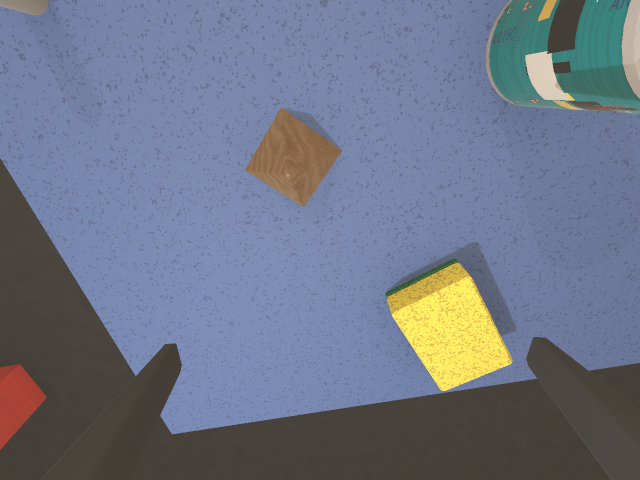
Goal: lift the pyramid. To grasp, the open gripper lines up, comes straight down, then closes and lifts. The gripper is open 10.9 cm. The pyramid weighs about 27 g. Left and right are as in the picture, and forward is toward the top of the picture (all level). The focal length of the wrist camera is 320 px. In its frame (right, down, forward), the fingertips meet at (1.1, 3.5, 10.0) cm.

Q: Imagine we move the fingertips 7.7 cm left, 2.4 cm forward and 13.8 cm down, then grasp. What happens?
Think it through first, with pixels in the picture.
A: Open fingertips: (137, 175) and (300, 172)
Their height above the table: 2.9 cm
Way in: a finger hits the pyramid at (299, 170).
Answer: A finger hits the pyramid on the way in.
